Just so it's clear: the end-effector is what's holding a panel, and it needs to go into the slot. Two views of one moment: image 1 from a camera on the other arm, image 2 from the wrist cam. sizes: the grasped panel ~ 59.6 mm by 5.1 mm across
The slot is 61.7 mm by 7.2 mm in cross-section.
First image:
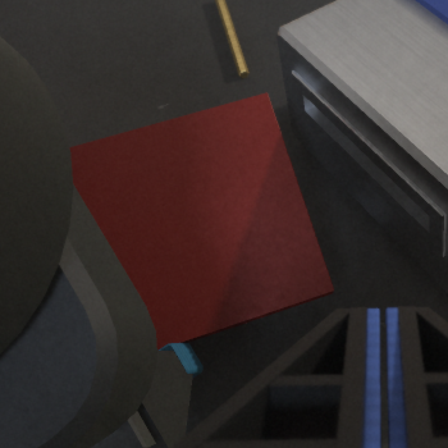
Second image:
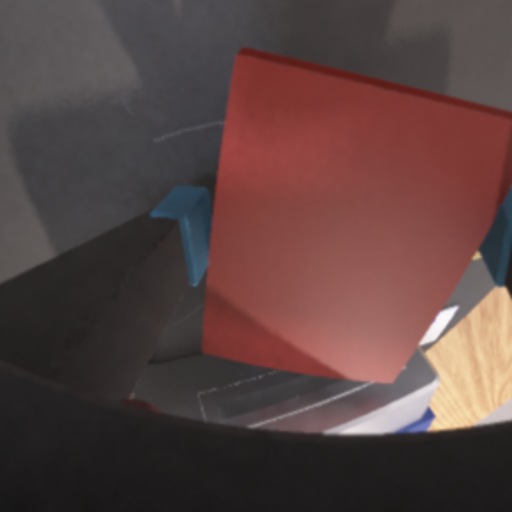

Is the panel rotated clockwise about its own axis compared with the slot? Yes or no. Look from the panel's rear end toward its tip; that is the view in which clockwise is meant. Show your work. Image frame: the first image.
Across its tip, its midline runs from (267,95) to (334,291)
Matched to the slot, that would run from (270,121) to (333,272)
So it's rolled about 26° clockwise
So: Yes
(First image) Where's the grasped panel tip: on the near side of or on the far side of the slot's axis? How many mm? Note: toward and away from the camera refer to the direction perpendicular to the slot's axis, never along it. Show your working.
The first image: tip at (299,190), slot at (362,159)
The second image: tip at (298,366), slot at (302,385)
Let g be the gap along the axis, d the offset away from the first image's camera, and s the offset downward in the first image
s ≈ -1.1 mm
In the first image it looks 19.4 mm out along the axis: 0.93 g + 0.37 d = 19.4
In the second image it looks 6.4 mm out along the axis: 0.38 g + 0.83 d + 0.41 s = 6.4
Solving: g = 21.5 mm, d = -1.6 mm
So: Near side, 1.6 mm
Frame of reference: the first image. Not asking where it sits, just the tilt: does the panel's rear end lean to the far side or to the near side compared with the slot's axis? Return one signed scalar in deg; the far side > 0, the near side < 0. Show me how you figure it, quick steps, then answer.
If it were straight, the panel would be seen about 73° from end-on
It's seen about 84° from end-on
Its rear end leans 84 - 73 = 11° to the far side, so its tip points to the near side
So: 11
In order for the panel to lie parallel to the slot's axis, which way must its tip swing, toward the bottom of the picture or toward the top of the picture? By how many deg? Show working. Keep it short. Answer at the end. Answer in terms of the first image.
Tip at (299,190)
50 mm back along its center line: (119,245)
If it were straight, that would be at (135,284)
The difference has a component of 41.9 px toward the top of the picture
At about 3.84 px/mm, that's 41.9 / 3.84 = 10.9 mm
Its rear end leans asin(10.9 / 50) = 13° that way, so its tip points toward the bottom of the picture
So: Up, 13°
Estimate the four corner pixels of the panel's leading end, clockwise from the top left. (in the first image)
(267,92), (334,290), (333,293), (267,99)
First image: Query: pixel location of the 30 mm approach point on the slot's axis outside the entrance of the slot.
(274,209)
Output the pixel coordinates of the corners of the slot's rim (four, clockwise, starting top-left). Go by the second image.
(215,402), (376,347), (385,362), (221,420)
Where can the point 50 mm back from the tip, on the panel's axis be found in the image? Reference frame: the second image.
(339,260)
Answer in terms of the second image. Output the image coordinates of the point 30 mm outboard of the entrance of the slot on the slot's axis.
(294,349)
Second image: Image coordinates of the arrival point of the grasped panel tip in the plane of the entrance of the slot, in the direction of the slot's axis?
(303,390)
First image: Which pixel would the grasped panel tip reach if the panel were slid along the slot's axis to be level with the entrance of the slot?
(361,155)
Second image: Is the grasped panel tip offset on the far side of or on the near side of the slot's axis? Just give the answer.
Near side
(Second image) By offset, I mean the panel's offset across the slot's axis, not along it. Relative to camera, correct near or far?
Far
